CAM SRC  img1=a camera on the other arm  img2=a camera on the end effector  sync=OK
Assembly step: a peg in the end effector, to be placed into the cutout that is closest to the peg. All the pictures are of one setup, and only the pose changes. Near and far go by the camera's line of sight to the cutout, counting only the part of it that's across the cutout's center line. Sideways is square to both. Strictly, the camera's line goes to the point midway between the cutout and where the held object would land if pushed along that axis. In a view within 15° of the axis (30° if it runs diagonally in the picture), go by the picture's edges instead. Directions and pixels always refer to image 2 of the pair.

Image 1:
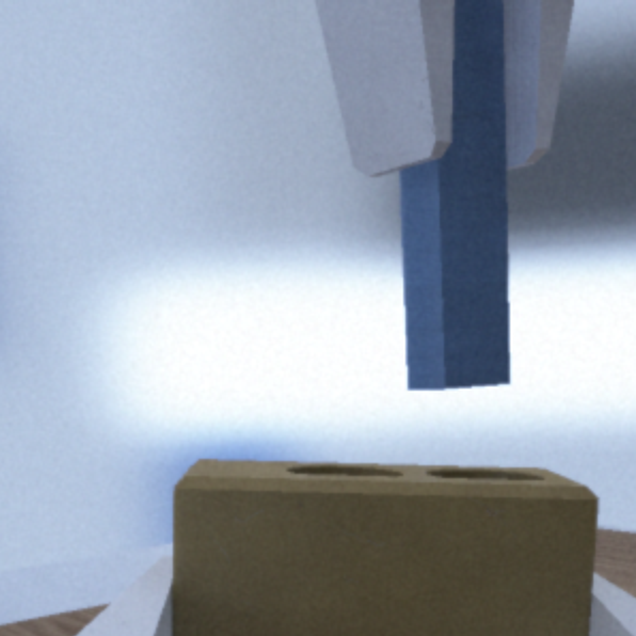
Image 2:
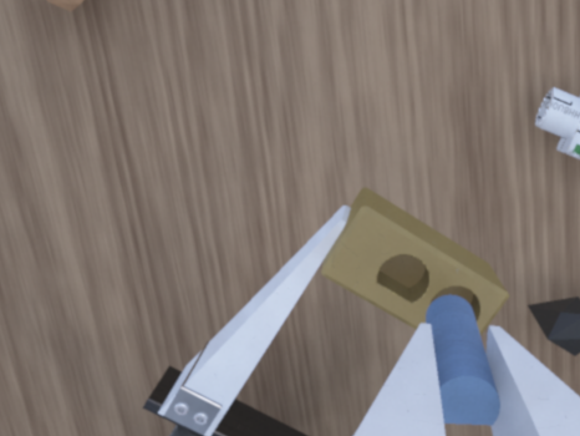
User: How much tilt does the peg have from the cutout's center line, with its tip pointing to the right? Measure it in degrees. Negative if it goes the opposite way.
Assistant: +3
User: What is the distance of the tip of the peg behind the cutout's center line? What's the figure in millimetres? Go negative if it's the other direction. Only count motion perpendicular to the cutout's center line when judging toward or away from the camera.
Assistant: -4
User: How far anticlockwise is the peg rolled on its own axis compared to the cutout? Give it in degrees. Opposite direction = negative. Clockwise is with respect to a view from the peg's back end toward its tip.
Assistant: +31

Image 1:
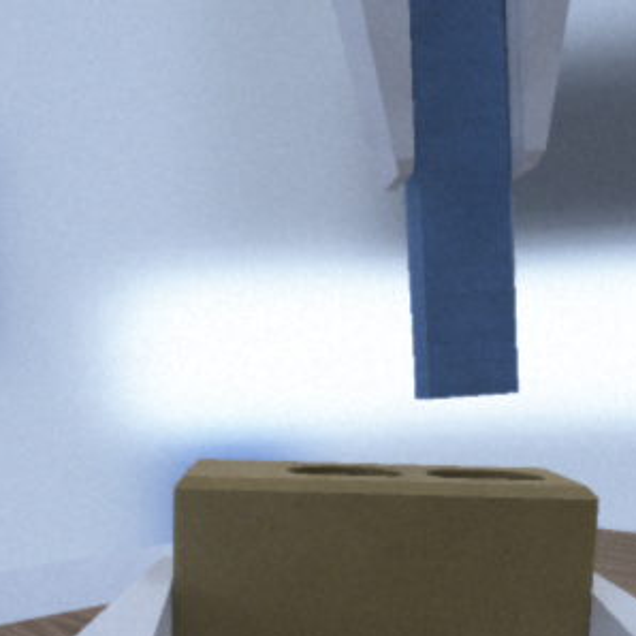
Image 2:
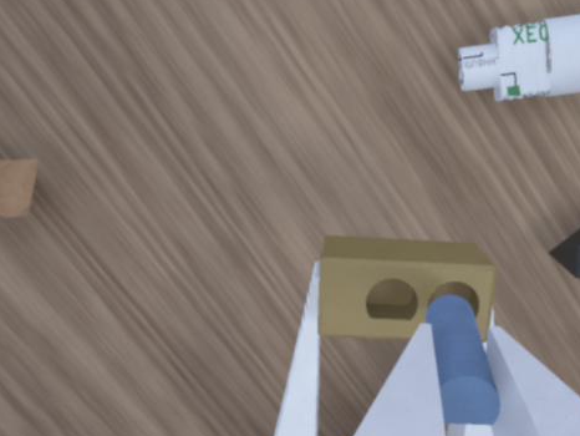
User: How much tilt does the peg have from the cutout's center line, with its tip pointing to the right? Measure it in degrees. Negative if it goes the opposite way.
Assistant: +5
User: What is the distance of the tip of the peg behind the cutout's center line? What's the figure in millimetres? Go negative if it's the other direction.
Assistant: -2
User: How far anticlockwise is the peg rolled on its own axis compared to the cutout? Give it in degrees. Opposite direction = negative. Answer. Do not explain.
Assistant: +2

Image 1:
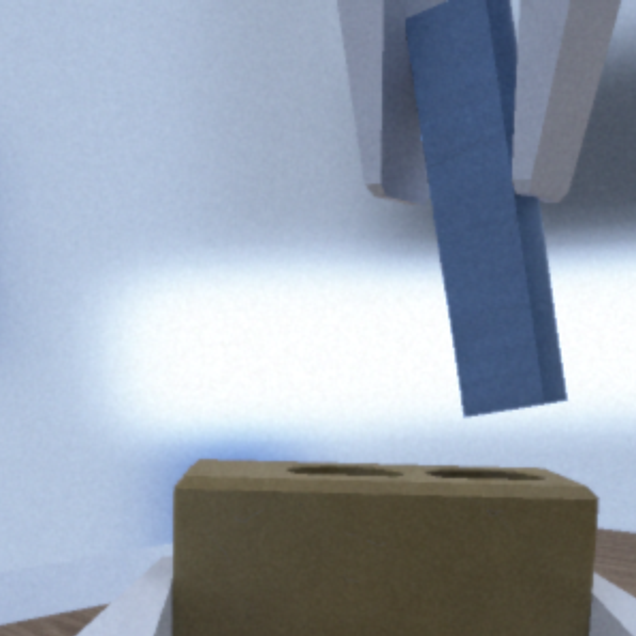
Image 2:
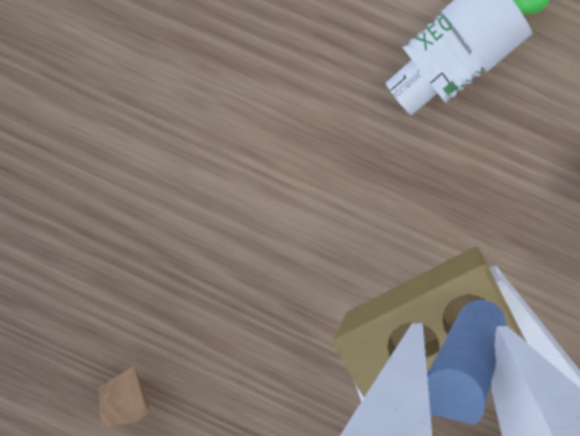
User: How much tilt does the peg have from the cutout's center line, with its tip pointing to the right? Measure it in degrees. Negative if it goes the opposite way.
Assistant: +11
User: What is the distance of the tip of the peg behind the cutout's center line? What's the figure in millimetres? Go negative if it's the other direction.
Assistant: -1
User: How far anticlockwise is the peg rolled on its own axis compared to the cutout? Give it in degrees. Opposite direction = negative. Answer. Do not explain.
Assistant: -35

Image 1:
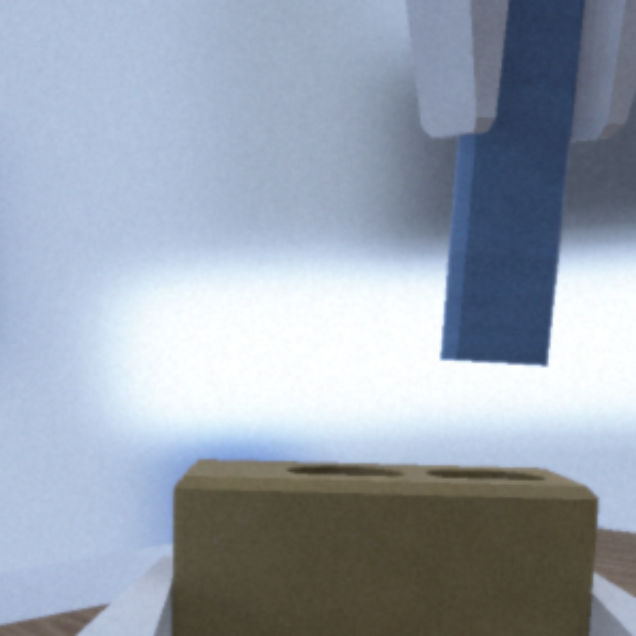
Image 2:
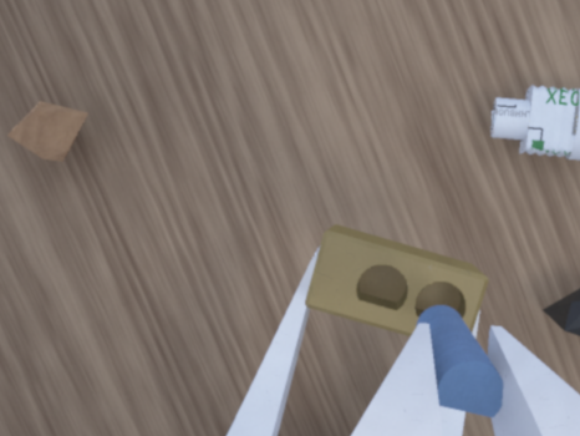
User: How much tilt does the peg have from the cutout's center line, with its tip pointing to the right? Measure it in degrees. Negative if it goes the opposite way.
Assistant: -2
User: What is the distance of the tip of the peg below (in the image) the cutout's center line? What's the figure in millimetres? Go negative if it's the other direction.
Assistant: +4
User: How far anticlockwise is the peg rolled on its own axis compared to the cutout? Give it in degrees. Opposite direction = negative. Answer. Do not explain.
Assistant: +2

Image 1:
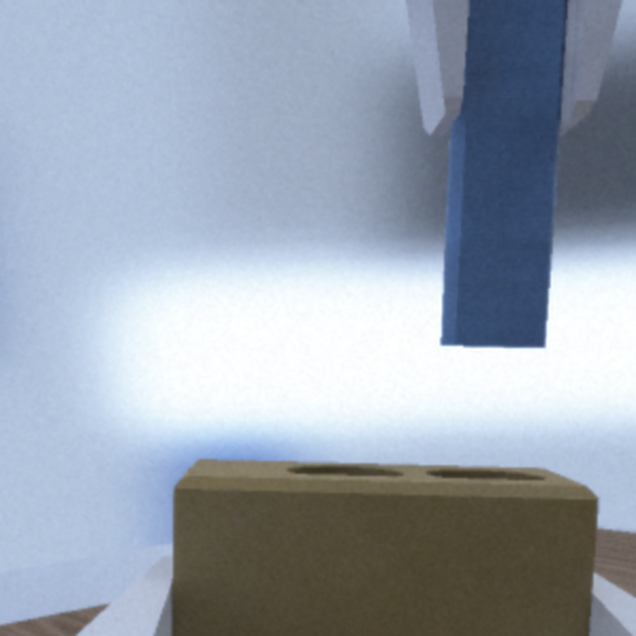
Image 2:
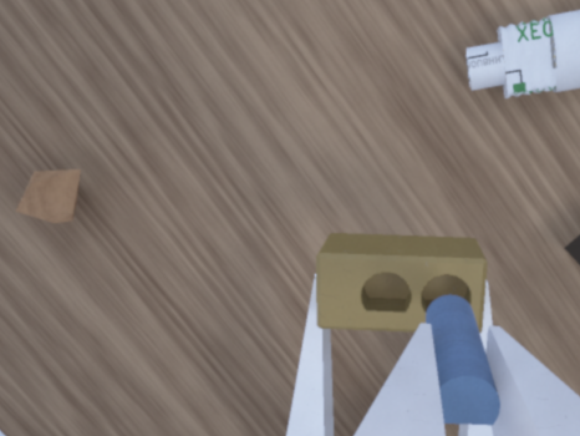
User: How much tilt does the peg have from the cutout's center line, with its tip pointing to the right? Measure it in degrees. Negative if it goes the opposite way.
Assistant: 0
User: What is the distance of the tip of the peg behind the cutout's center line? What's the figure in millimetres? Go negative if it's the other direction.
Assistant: 0
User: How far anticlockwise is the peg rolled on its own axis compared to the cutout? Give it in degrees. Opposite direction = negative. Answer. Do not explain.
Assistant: 0

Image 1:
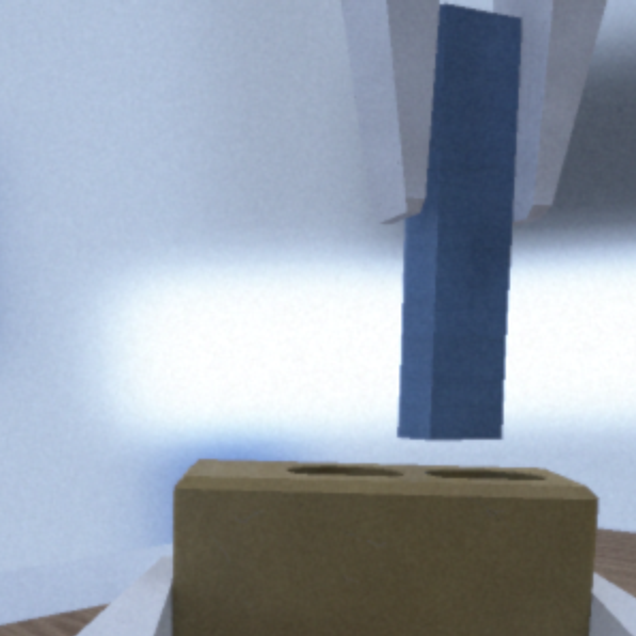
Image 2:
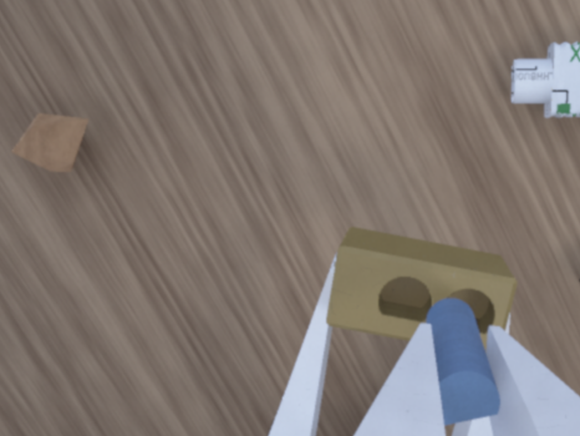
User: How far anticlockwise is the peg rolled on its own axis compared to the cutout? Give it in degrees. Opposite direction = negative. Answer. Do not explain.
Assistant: +25
